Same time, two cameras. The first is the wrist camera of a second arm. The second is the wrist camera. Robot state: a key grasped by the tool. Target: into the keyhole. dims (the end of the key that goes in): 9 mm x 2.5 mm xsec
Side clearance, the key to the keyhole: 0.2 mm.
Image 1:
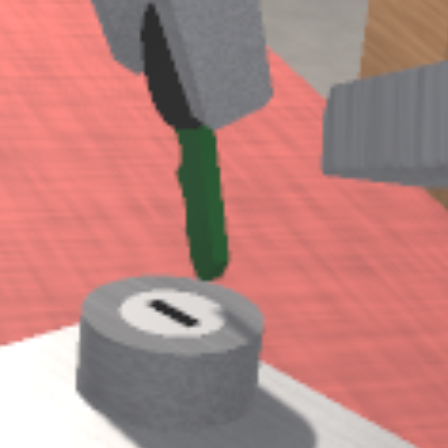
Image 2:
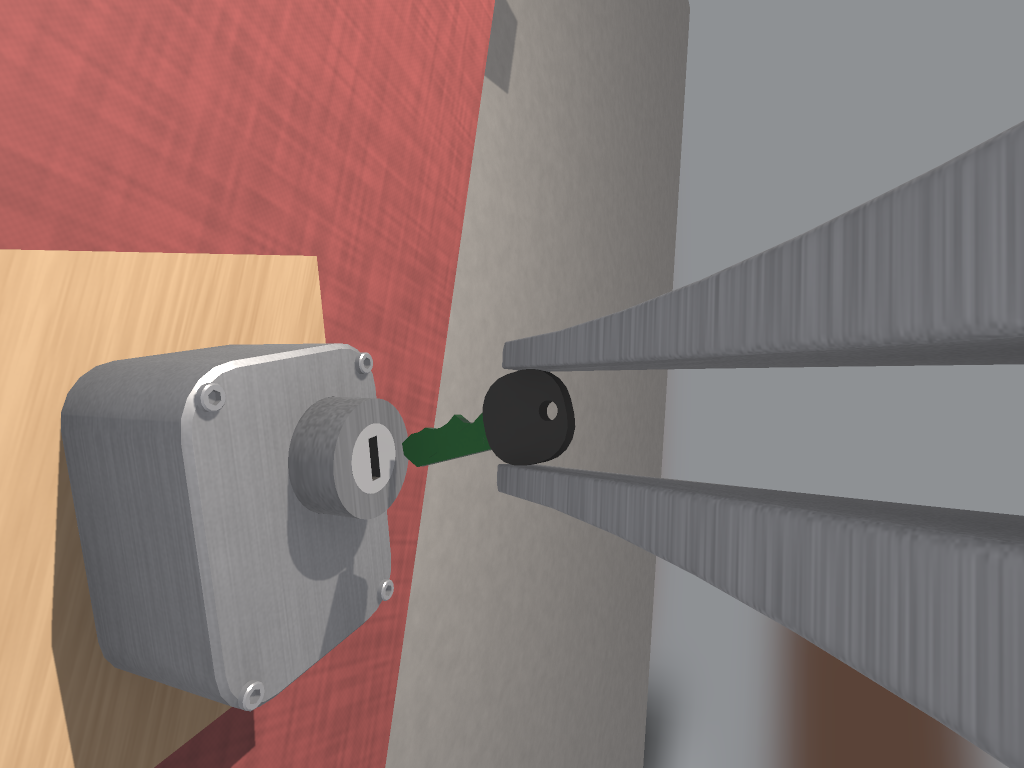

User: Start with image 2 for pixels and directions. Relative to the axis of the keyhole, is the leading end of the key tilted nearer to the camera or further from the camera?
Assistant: Further
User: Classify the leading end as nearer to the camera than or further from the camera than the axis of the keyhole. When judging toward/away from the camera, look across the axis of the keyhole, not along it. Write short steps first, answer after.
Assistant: Image 2: leading end at (406, 449), keyhole at (374, 458)
Image 1: leading end at (209, 278), keyhole at (173, 313)
Let g be the gap along the axis, d the offset away from image 2's camera, and s the offset downward in image 2
s ≈ -2.5 mm
In image 2 it looks 6.7 mm out along the axis: 0.8 g + 0.6 d + 0.01 s = 6.7
In image 1 it looks 4.6 mm across the axis (right is positive): 0.9 d + 0.43 s = 4.6
Solving: g = 3.7 mm, d = 6.3 mm
So: Further
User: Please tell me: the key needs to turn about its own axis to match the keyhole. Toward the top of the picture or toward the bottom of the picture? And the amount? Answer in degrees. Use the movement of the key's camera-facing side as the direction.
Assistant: 14° down
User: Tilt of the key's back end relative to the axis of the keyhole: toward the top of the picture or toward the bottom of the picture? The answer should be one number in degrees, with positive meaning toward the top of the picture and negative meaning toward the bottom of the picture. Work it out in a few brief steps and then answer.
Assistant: Leading end at (406, 449)
30 mm back along its center line: (522, 418)
If it were straight, that would be at (531, 458)
The difference has a component of 38.6 px toward the top of the picture
At about 5.04 px/mm, that's 38.6 / 5.04 = 7.7 mm
Its back end leans asin(7.7 / 30) = 15° that way, so its leading end points toward the bottom of the picture
So: 15
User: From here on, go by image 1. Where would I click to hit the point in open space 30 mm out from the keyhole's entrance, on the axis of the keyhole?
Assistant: (192, 112)
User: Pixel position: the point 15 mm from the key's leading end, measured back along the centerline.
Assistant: (197, 175)
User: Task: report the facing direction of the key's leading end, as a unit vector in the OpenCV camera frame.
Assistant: [0.10, 0.97, 0.21]
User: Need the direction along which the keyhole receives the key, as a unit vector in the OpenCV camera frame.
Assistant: [-0.12, 0.92, 0.38]
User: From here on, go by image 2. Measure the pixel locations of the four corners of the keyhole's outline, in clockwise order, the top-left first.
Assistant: (368, 438), (376, 435), (380, 477), (372, 481)
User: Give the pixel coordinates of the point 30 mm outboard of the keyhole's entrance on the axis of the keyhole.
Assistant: (500, 469)
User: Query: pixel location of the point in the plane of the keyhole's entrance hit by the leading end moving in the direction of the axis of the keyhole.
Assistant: (392, 448)
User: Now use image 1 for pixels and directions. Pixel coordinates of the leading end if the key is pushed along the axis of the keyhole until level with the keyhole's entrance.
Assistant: (206, 301)
